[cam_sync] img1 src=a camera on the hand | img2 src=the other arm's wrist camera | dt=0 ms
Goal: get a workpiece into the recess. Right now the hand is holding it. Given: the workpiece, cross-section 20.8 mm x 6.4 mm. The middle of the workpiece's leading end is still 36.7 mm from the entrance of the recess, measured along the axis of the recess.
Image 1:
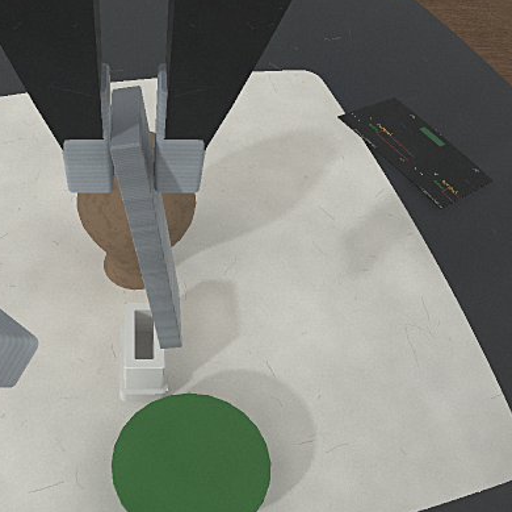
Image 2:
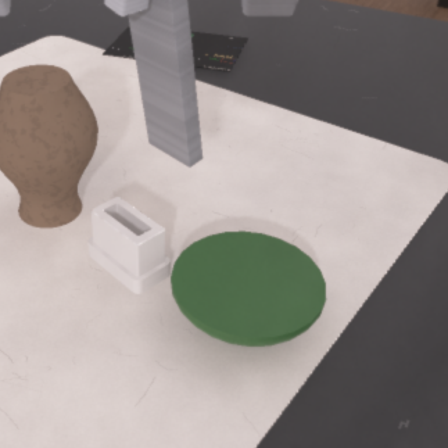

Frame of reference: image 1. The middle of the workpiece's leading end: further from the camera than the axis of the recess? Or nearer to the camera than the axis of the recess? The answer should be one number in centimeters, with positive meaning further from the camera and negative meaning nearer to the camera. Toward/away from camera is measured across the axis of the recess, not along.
-1.82
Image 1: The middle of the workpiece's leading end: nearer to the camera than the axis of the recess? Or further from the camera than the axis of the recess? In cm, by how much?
Nearer, 1.82 cm
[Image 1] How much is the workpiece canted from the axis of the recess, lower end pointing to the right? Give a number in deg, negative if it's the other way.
+9
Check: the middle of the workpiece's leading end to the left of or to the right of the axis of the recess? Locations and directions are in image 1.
Right
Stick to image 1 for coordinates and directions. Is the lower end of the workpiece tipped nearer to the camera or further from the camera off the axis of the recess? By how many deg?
Further, 1°
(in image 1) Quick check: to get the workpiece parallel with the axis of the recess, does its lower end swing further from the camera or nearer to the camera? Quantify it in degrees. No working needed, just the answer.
Nearer, 1°
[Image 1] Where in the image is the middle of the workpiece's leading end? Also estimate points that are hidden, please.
[170, 319]
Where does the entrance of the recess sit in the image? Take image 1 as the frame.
[144, 333]
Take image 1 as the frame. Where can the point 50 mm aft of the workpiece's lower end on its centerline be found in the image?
[145, 201]
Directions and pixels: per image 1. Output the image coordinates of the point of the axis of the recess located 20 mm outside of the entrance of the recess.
[144, 301]
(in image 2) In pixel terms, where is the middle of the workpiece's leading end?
[175, 151]
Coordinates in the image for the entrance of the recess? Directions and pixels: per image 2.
[127, 219]
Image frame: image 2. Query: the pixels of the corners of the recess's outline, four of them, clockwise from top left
[102, 210], [116, 202], [152, 228], [138, 236]
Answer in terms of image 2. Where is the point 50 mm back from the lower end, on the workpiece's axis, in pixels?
[158, 21]
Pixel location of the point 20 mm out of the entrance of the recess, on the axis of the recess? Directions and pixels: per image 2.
[125, 176]
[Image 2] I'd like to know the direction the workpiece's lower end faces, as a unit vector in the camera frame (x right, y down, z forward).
[0.15, 0.76, 0.63]
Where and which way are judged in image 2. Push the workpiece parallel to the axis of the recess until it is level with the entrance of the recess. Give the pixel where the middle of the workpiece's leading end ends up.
[174, 234]
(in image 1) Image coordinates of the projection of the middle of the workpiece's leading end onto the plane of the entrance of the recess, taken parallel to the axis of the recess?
[164, 378]
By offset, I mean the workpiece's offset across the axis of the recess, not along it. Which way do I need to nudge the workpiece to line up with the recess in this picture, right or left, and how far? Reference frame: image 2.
Left, 17.7 mm
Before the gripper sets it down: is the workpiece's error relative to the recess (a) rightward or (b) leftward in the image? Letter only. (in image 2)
a
